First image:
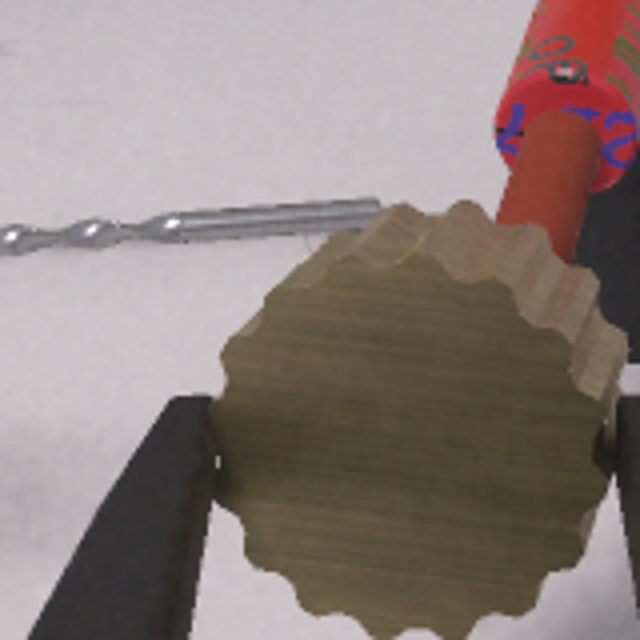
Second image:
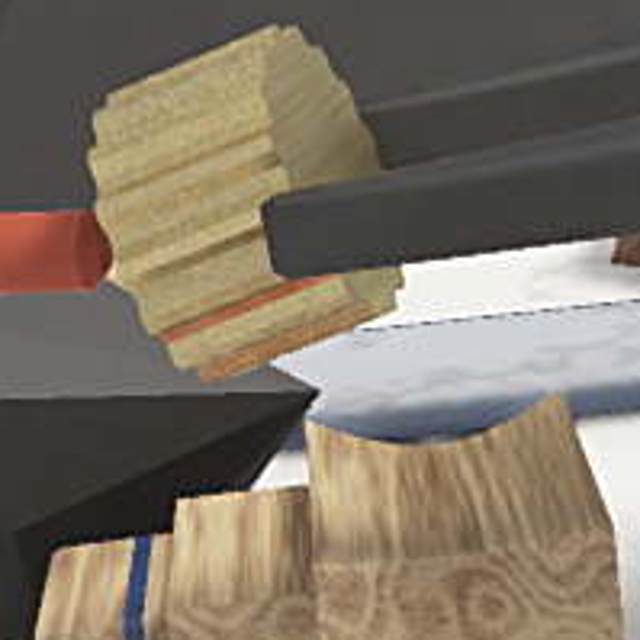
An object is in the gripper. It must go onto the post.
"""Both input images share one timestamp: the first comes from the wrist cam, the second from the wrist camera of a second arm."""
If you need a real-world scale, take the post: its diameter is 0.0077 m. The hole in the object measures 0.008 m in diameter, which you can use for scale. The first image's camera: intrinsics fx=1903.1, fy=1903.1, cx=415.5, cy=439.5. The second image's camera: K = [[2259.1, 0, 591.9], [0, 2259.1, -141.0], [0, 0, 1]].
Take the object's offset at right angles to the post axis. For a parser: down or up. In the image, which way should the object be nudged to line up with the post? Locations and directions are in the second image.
down
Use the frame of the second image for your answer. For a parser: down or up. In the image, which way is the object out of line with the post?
up
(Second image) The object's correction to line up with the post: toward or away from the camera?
Away
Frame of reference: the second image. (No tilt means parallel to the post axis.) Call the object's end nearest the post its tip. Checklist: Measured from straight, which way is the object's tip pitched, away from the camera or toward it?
The tip is pitched 5.2° away from the camera.
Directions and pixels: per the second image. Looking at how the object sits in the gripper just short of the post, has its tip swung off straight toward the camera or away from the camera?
Its tip has swung 5.2° away from the camera.
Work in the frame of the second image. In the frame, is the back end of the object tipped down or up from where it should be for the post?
up
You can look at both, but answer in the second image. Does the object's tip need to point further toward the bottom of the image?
No
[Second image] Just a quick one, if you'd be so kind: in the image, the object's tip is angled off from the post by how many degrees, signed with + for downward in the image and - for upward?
+18.5°
